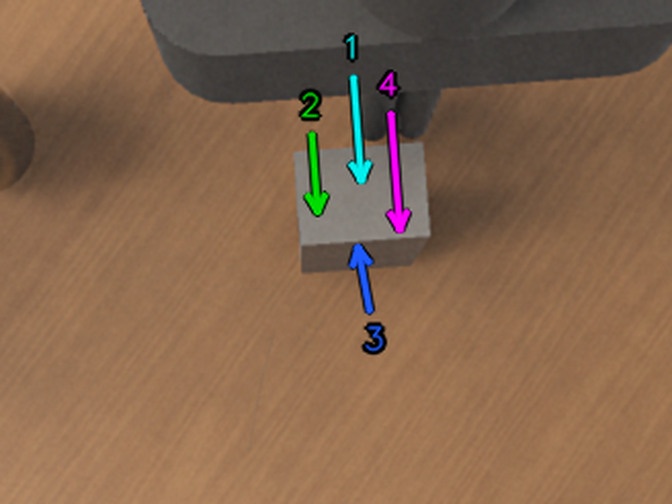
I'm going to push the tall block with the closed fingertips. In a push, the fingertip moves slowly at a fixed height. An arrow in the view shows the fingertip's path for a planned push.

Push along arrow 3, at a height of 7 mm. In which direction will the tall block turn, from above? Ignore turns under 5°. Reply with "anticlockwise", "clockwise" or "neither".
neither

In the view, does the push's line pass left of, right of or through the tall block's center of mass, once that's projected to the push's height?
Through it

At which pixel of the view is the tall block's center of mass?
(357, 213)
